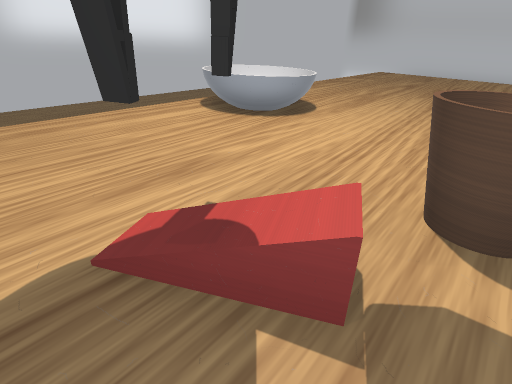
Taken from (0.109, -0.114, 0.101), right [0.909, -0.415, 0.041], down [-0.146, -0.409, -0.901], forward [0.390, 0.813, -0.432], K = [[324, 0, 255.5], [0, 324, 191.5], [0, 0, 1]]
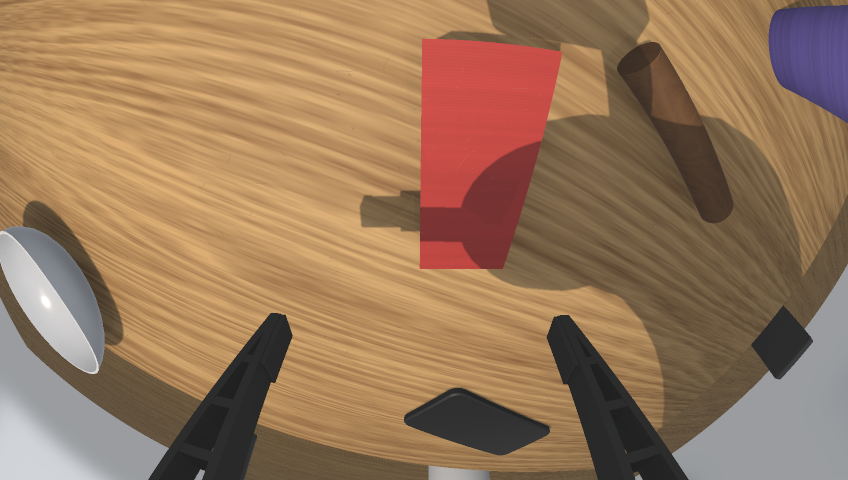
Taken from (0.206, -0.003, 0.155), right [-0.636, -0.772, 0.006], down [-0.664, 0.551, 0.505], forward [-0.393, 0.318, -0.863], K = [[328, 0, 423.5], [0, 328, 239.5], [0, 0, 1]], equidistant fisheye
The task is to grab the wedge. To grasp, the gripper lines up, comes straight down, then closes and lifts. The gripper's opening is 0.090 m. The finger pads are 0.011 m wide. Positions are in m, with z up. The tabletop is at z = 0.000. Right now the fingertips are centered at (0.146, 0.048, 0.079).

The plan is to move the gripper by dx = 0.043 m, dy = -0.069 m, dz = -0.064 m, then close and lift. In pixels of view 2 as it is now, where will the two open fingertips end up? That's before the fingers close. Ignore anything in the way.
(372, 69) and (580, 83)

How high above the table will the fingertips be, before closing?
0.015 m

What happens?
It's held firmly, and lifts cleanly.

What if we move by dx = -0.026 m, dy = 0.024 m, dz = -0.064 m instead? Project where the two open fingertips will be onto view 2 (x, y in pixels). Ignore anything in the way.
(336, 289) and (497, 290)

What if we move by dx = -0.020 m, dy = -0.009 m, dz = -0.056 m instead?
(367, 258) and (546, 259)

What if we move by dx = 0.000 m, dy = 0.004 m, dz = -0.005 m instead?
(288, 319) and (537, 322)

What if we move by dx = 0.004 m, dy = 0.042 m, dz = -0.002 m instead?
(233, 353) and (447, 368)

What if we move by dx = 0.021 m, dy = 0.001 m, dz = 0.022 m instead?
(211, 334) and (536, 347)

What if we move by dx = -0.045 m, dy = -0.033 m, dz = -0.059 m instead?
(439, 263) and (600, 261)

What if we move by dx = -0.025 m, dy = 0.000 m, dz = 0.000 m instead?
(342, 363) and (573, 357)
